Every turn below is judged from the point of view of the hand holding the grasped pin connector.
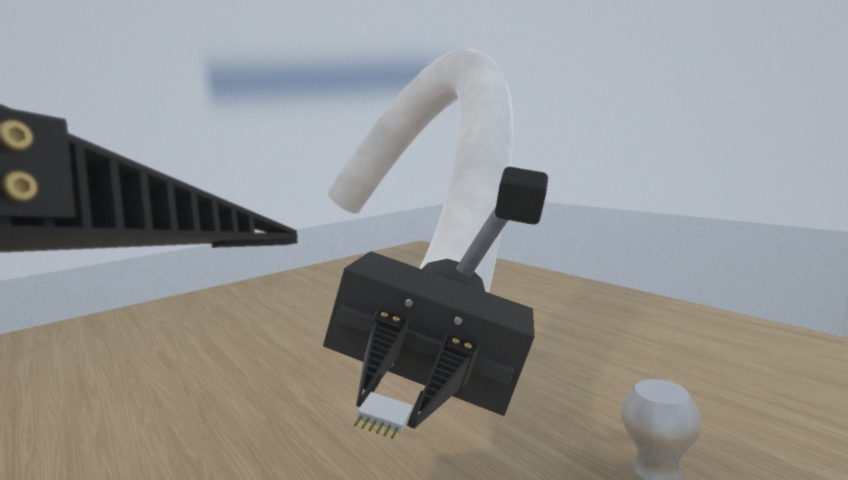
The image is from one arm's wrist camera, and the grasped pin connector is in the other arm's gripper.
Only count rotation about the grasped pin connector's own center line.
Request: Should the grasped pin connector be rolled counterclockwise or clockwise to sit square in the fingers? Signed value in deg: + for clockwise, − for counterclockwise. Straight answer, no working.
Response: -6
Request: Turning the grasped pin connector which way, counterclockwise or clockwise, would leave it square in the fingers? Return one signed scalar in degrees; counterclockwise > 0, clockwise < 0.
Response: 6
